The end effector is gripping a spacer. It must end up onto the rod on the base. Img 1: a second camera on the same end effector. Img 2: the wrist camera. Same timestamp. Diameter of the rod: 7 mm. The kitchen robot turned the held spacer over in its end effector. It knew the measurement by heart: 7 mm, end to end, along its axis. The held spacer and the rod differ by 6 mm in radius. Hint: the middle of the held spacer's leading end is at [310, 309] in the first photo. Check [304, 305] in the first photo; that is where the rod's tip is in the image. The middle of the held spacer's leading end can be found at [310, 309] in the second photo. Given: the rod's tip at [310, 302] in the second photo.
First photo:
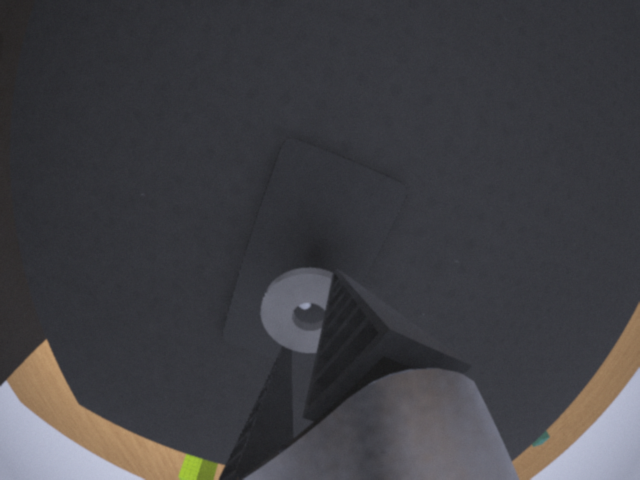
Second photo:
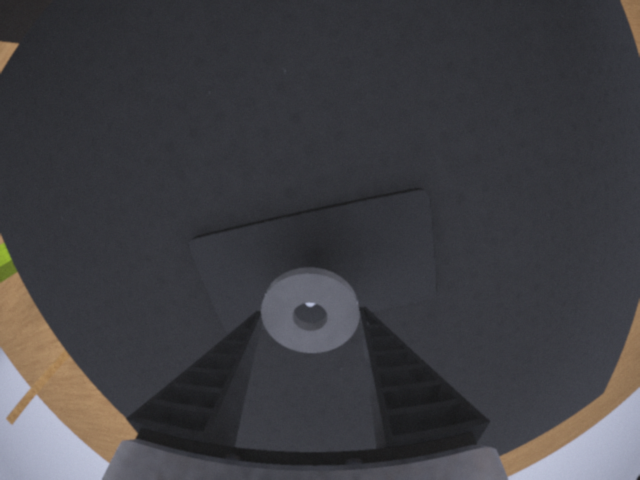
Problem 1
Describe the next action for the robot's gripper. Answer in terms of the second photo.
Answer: It's lined up and straight, so guide it straight on.
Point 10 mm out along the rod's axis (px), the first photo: [303, 315]
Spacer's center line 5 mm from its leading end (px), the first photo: [309, 315]
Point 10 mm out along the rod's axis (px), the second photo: [309, 312]
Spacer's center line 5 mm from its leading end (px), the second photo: [310, 314]
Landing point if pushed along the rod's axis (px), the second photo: [310, 307]
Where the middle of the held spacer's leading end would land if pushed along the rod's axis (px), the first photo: [310, 308]
